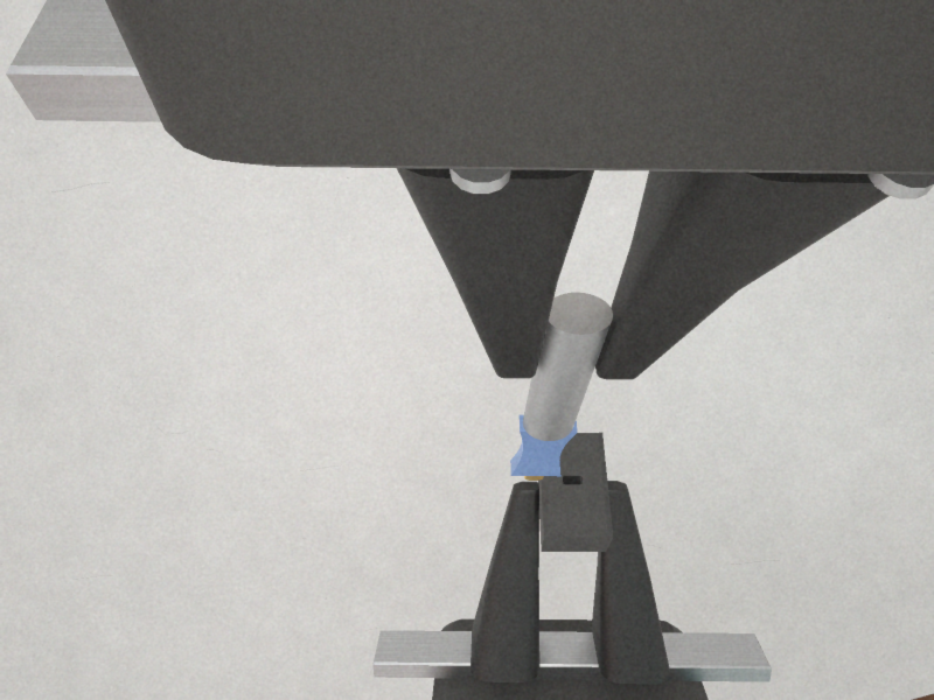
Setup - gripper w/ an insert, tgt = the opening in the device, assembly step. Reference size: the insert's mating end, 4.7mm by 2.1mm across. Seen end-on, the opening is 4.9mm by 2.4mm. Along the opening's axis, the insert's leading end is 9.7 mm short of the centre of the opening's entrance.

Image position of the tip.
(532, 478)

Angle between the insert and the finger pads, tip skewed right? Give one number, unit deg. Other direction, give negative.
0.0

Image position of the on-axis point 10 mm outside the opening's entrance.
(575, 465)

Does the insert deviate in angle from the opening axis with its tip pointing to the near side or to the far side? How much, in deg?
near side, 1.2°

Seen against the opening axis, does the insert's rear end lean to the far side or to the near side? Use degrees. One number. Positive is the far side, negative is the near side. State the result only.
+1.2

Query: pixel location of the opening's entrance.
(572, 479)

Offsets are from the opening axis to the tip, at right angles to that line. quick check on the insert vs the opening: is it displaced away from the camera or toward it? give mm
toward the camera, 5.3 mm

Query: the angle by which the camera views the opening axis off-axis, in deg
20.8°

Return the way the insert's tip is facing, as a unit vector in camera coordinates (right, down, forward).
[-0.01, 0.52, 0.86]

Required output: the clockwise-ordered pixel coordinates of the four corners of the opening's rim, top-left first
(562, 475), (581, 475), (582, 484), (563, 484)

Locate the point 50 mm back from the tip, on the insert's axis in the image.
(559, 381)

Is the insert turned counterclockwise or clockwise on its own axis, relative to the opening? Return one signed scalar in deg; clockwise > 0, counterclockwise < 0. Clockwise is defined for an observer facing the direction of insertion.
-0.4

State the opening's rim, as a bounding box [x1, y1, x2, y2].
[562, 475, 582, 484]

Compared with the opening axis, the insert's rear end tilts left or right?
right

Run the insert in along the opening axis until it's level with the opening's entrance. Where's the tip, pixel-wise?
(531, 491)
